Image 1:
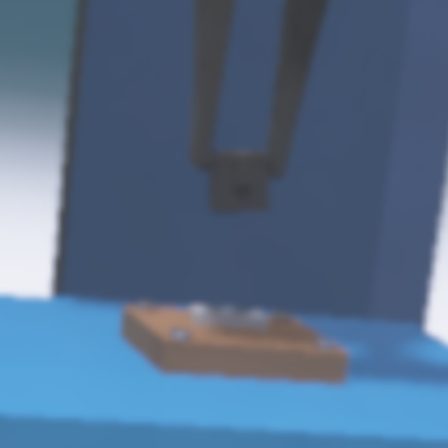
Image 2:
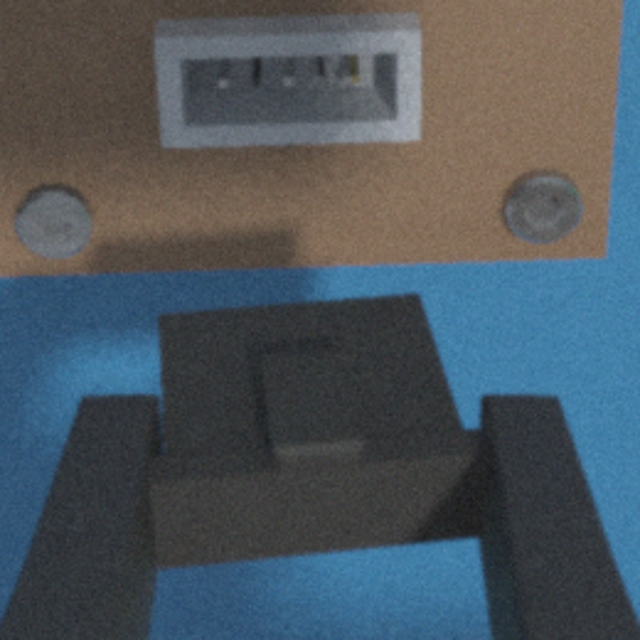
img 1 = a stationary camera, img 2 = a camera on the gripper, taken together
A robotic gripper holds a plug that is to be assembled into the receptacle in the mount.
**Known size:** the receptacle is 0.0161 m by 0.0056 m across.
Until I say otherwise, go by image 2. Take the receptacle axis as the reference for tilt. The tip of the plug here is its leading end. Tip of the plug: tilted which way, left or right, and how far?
5° to the left

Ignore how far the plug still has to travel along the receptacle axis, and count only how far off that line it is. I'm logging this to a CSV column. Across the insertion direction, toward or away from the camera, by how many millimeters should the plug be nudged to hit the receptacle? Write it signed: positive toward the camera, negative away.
4

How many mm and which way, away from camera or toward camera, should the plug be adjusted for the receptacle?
4 mm toward the camera.

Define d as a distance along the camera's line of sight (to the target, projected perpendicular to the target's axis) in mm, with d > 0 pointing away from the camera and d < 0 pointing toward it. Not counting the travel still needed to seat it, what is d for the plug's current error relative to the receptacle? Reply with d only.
4
